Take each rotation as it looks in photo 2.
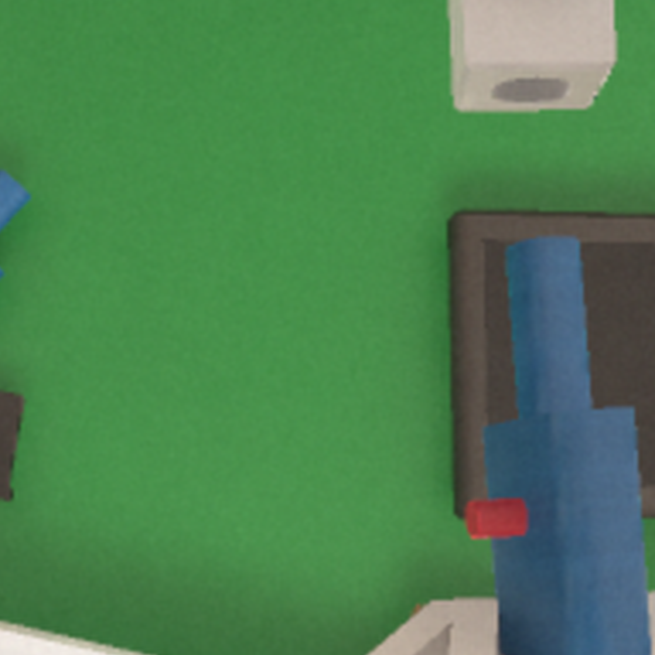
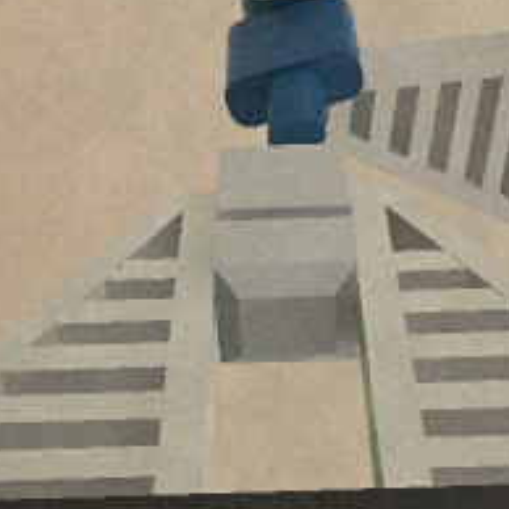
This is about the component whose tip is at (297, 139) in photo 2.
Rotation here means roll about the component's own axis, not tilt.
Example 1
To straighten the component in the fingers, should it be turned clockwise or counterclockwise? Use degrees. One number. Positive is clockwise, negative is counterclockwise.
23
